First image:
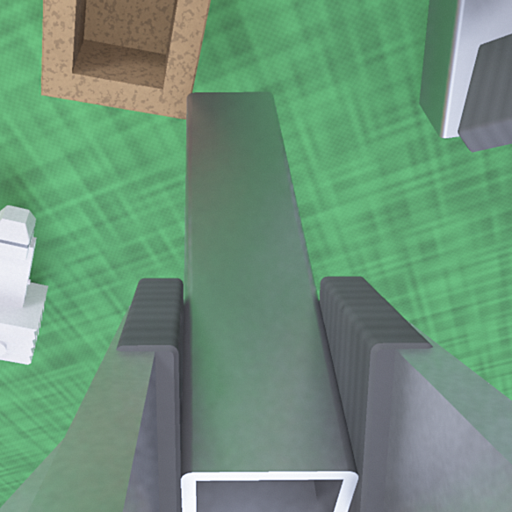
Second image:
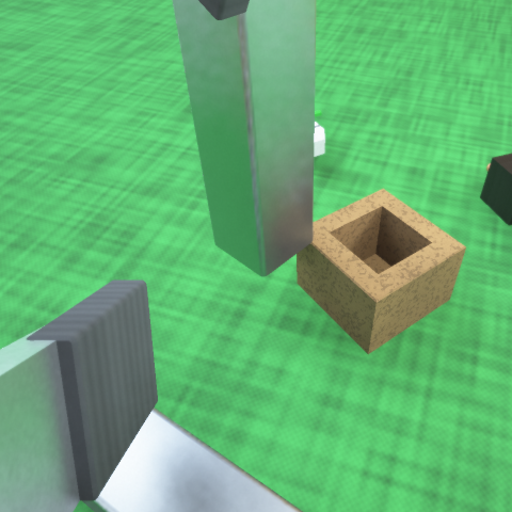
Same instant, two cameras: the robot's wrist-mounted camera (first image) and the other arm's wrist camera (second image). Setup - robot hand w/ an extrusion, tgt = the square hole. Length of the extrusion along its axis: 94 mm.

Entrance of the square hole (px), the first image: (122, 36)
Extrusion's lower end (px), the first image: (229, 131)
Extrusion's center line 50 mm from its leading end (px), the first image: (242, 271)
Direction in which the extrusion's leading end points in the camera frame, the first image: [-0.01, -0.66, 0.75]
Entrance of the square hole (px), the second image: (380, 237)
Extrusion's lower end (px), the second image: (264, 241)
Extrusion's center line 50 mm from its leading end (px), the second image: (249, 61)
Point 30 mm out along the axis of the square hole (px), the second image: (393, 144)
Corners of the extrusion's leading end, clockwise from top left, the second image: (212, 243), (264, 209), (315, 239), (263, 278)
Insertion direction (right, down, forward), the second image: [-0.02, 0.71, 0.71]
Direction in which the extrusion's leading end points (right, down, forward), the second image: [-0.02, 0.71, 0.71]
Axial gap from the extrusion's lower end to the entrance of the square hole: 0.3 mm
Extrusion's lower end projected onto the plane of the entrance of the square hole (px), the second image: (264, 242)
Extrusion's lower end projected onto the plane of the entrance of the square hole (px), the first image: (228, 130)

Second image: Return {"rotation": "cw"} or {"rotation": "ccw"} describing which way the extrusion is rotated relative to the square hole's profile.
{"rotation": "ccw"}

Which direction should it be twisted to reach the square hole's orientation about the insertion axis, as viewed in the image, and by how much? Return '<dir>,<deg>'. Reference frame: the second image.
clockwise,11

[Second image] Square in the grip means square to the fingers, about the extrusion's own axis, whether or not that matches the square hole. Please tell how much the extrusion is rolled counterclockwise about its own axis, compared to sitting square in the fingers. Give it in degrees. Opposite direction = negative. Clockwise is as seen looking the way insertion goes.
0

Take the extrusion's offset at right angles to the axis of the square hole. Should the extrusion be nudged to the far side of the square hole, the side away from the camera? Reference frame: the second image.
Yes

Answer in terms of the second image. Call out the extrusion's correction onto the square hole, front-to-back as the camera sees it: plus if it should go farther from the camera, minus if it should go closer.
+3.6 mm

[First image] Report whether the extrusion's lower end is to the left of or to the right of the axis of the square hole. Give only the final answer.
Right
